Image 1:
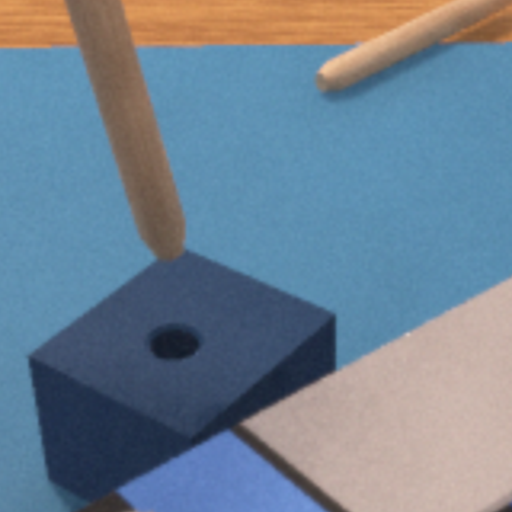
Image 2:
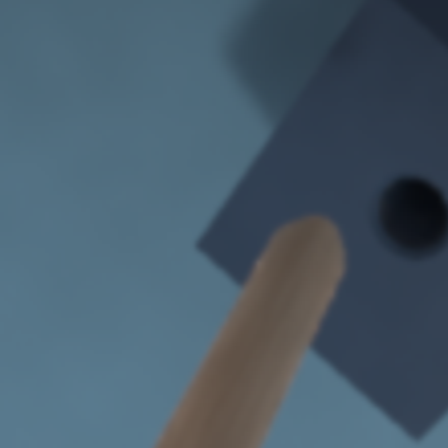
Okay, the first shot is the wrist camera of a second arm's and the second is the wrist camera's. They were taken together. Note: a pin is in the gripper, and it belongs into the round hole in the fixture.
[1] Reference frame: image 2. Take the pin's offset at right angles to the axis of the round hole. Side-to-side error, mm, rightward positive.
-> -1.4 mm
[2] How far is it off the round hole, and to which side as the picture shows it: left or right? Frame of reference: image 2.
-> 1.4 mm to the left
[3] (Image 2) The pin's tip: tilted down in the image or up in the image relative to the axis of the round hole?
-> Up
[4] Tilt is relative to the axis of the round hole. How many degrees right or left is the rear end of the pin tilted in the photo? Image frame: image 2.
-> 12° right.
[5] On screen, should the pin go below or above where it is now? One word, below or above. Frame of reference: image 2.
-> below
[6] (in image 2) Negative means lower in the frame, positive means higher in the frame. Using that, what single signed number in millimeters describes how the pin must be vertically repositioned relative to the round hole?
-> -5.8 mm
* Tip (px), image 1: (169, 252)
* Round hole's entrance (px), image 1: (174, 341)
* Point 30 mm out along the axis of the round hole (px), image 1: (161, 181)
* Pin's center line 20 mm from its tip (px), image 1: (133, 133)
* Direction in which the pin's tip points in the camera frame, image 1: [0.23, 0.73, 0.64]
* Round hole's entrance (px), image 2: (410, 216)
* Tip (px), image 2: (316, 237)
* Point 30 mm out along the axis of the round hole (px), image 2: (289, 334)
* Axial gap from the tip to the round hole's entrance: 21.4 mm
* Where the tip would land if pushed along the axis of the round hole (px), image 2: (402, 161)
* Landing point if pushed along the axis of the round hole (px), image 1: (178, 364)
